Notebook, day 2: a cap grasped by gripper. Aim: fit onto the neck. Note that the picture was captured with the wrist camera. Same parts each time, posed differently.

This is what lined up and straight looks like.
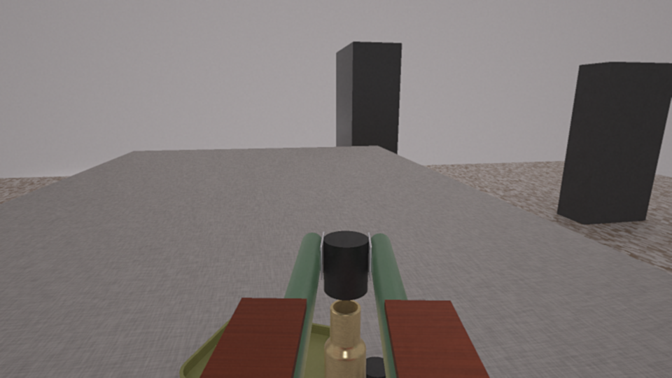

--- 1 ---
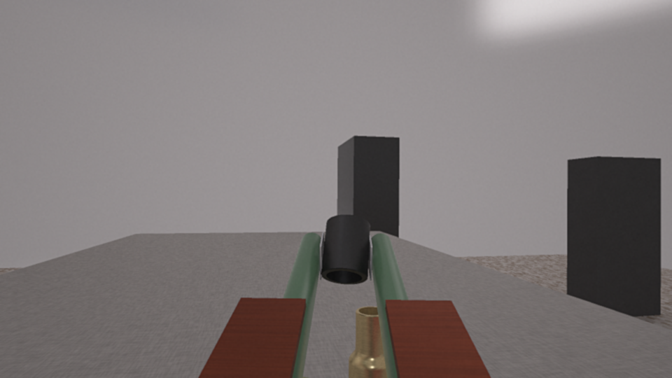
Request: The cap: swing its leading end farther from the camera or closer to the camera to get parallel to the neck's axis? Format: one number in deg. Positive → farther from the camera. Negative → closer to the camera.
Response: 32
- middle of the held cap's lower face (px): [344, 277]
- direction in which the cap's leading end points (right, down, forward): [-0.08, 0.85, -0.53]

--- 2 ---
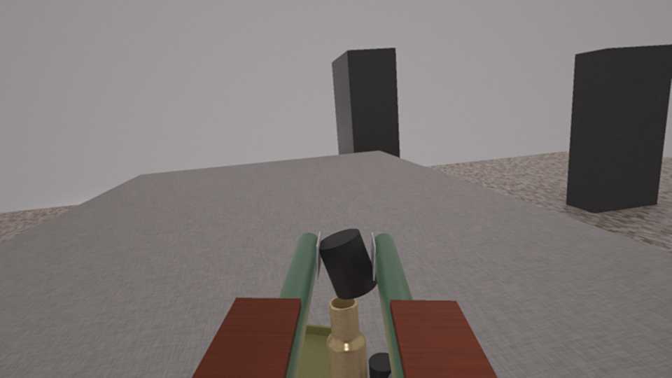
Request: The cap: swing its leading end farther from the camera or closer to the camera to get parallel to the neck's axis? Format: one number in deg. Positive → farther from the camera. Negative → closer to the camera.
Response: 2
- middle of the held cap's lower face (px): [357, 287]
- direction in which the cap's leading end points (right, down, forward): [0.35, 0.92, 0.18]

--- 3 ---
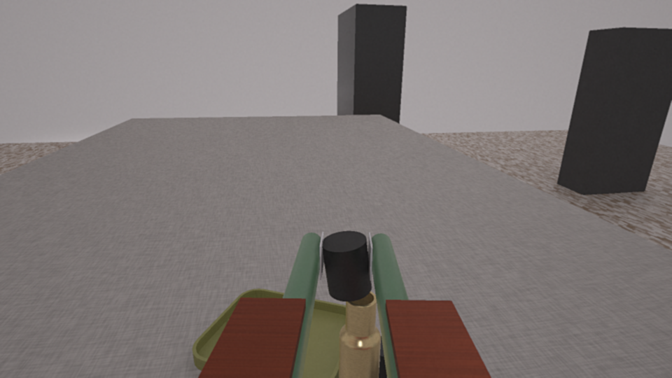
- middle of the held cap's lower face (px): [350, 288]
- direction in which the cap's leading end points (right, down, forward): [0.12, 0.94, 0.32]

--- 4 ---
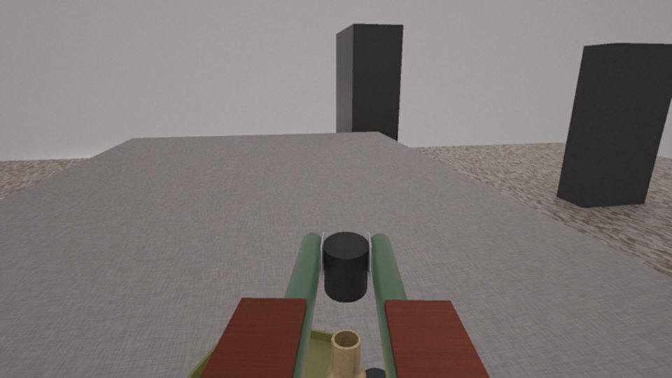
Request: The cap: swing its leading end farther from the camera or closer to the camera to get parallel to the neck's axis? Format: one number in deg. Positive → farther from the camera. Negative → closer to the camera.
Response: -11
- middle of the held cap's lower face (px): [345, 287]
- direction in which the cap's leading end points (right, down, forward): [0.00, 0.88, 0.47]

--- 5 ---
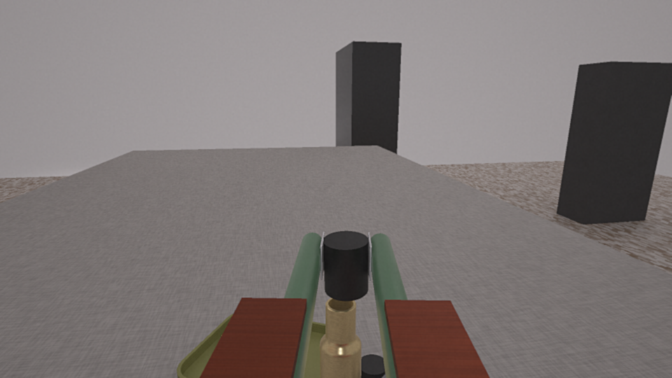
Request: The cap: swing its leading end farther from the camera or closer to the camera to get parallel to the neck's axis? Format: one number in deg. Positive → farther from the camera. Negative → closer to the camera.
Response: -3
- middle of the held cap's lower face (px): [346, 289]
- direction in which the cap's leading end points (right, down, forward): [0.02, 0.96, 0.29]

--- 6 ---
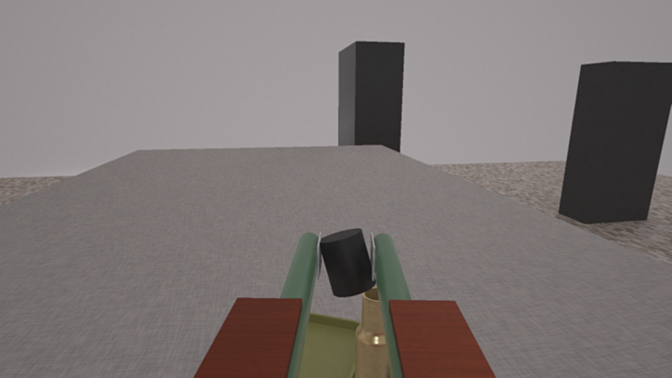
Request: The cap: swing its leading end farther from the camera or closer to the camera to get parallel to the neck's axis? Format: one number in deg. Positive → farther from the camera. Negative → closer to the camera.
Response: 9
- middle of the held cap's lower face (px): [354, 288]
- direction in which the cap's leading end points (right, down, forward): [0.27, 0.96, 0.07]

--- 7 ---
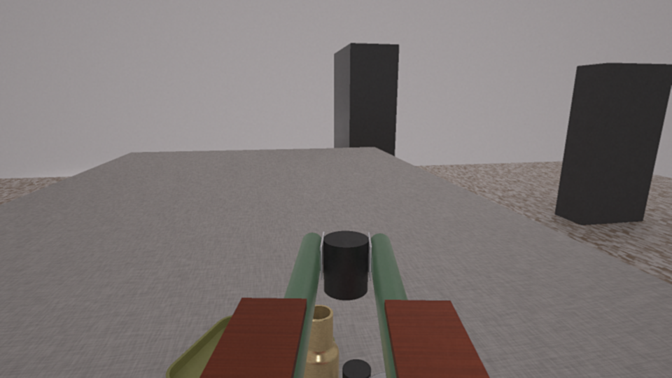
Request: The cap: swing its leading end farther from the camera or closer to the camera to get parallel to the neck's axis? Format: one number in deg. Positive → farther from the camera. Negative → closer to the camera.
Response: 0
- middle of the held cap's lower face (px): [345, 289]
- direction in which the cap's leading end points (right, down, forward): [0.00, 0.97, 0.24]
